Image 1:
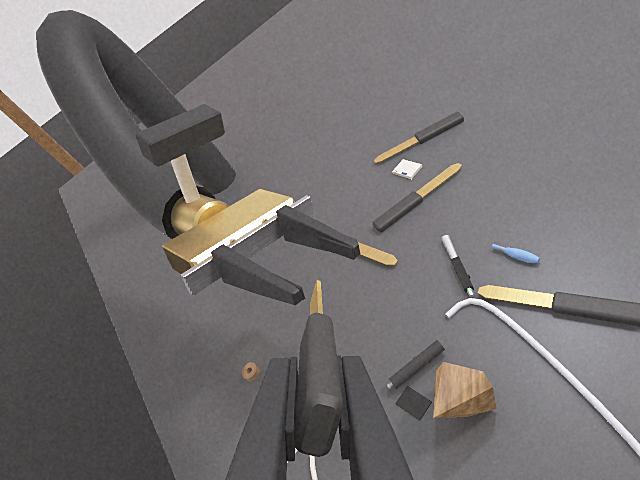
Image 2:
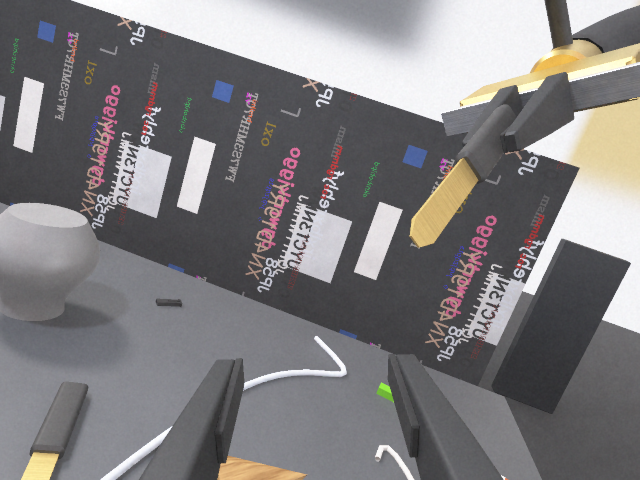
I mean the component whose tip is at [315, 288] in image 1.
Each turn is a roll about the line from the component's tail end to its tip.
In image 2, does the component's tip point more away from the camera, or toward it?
toward
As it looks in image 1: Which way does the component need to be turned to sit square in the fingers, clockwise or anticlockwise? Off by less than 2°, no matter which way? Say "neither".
anticlockwise
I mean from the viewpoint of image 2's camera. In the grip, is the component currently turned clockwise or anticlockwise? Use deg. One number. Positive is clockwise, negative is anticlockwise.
-17
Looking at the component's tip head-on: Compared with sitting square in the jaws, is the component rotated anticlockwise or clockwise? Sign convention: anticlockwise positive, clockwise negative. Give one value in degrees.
17
